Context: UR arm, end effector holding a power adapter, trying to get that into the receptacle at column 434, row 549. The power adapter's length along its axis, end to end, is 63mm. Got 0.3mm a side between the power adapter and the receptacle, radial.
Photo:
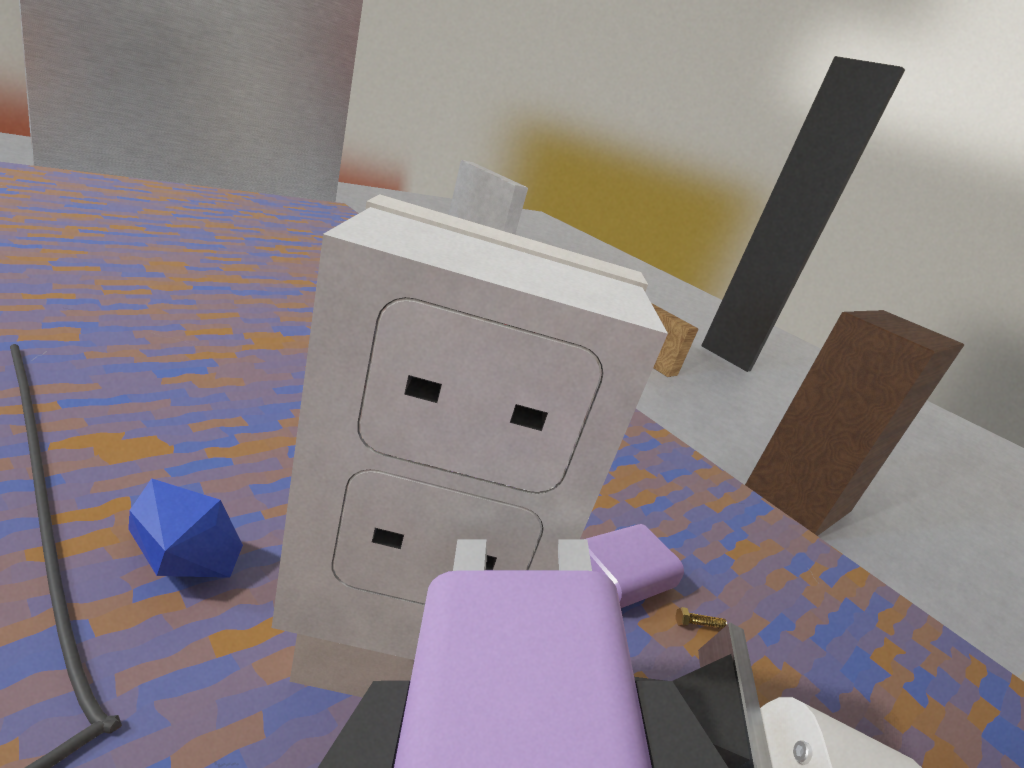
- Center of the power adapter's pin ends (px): (522, 544)
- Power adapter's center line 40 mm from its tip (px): (522, 721)
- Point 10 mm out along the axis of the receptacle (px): (426, 582)
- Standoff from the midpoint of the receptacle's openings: 3.5 mm
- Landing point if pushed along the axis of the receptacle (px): (522, 534)
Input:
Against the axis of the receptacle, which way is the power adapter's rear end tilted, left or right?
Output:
Right
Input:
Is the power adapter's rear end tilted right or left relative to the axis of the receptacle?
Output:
Right
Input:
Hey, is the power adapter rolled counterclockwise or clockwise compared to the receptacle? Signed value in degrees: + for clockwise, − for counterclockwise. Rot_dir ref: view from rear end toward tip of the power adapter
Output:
-16.0
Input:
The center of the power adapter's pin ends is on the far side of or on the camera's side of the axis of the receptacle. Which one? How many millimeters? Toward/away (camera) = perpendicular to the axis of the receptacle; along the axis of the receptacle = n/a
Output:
Camera's side, 8.2 mm
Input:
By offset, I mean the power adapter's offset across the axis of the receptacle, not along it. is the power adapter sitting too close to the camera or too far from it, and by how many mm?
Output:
too close to the camera, 8.2 mm
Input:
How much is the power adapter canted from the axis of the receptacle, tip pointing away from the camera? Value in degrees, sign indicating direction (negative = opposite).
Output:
-0.5
